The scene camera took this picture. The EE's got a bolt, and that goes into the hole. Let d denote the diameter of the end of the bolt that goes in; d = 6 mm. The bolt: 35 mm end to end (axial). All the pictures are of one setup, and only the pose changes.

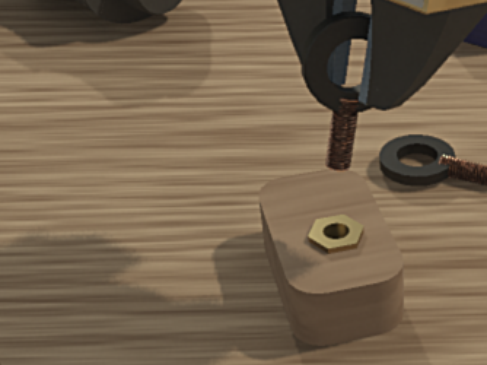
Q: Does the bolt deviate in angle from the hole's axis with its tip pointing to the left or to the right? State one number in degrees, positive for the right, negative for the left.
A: -10

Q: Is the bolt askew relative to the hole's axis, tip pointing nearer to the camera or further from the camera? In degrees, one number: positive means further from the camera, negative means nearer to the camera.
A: -9

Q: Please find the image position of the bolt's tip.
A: (337, 166)

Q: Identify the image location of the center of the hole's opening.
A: (336, 231)

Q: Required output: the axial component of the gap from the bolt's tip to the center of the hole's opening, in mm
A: 18

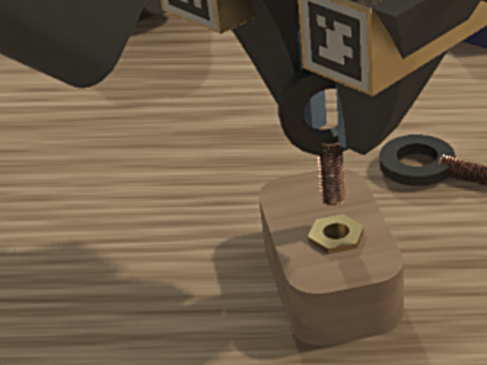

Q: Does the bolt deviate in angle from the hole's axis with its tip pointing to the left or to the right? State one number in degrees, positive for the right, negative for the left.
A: 0

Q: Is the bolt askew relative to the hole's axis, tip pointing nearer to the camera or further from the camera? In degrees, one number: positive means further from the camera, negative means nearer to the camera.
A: 0

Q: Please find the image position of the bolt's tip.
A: (333, 199)

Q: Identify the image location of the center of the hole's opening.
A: (336, 231)

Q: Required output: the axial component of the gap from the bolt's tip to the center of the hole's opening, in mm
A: 7

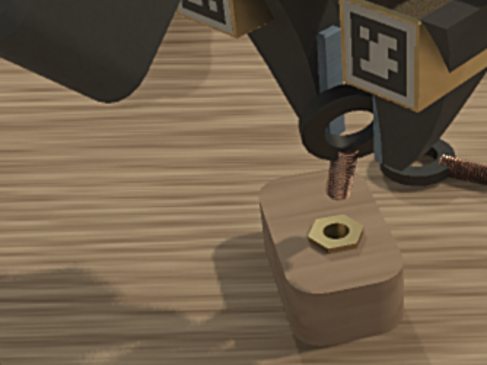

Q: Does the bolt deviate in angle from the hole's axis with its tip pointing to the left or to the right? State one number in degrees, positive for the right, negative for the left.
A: -8

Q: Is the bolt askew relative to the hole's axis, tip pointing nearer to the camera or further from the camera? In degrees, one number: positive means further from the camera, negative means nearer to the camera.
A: 19

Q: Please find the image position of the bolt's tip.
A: (337, 190)

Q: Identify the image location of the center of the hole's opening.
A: (336, 231)

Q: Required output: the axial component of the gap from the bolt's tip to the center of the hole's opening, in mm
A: 11

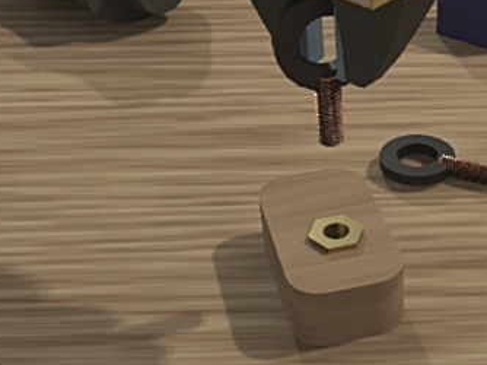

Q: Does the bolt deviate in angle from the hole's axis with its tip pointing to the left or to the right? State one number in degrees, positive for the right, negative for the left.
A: 0

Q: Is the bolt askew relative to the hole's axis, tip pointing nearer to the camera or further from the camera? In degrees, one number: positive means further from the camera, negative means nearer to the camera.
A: 0

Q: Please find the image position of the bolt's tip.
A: (331, 140)

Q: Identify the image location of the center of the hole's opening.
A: (336, 231)

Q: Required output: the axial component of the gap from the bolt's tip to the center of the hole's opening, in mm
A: 25

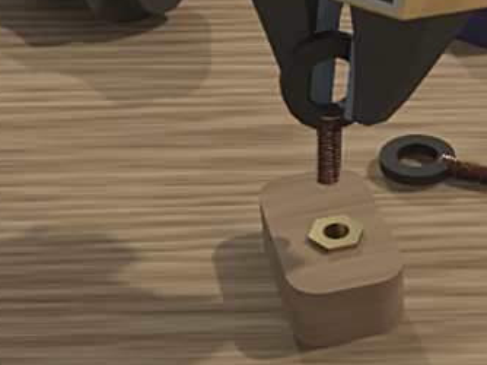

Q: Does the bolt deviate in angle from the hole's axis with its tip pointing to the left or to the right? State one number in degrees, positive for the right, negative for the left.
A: -4

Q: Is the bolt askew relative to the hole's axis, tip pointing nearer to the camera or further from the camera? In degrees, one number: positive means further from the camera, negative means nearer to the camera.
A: -5

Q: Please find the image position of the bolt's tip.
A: (327, 180)

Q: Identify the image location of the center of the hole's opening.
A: (336, 231)

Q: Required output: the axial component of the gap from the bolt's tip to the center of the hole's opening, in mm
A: 14

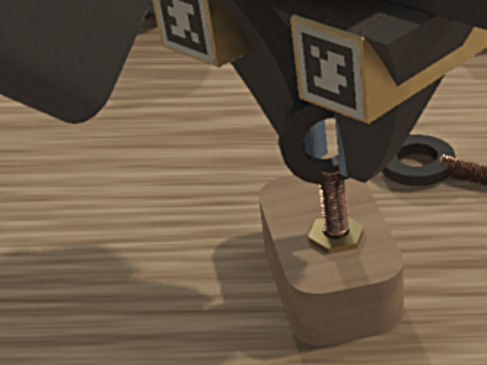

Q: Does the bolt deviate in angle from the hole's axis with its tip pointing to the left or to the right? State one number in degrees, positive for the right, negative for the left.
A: 2

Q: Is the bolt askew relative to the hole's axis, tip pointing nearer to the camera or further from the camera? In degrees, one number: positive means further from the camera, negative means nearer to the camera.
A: -2

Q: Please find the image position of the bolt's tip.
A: (336, 227)

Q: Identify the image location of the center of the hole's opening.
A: (336, 231)

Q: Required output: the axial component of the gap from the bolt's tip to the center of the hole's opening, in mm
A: 1

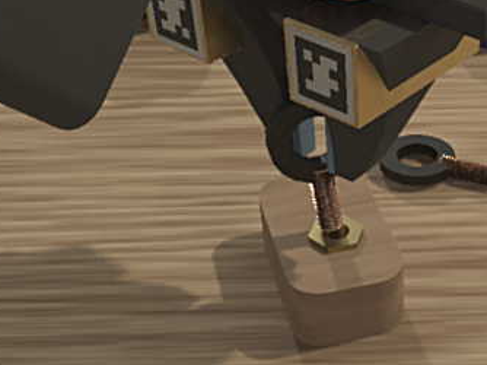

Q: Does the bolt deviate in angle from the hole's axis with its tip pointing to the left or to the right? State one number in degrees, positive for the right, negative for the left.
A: 5

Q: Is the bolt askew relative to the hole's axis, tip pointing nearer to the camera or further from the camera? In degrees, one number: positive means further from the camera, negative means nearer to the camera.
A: -1

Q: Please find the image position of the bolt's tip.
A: (330, 224)

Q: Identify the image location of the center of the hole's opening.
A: (336, 231)

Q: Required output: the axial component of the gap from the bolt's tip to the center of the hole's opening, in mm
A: 1

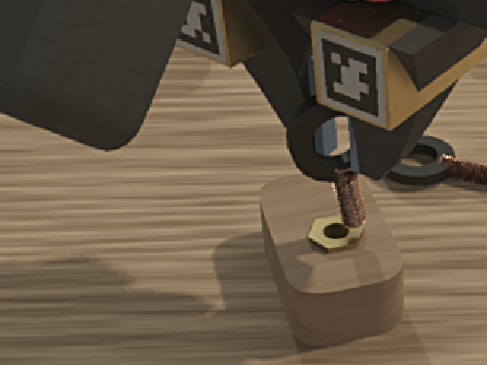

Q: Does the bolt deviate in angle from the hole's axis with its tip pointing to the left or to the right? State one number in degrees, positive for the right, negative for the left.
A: 7

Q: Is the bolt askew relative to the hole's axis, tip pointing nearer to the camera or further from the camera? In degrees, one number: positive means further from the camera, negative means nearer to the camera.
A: 3

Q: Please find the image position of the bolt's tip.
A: (353, 220)

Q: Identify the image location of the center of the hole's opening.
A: (336, 231)

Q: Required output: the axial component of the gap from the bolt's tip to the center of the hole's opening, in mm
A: 3
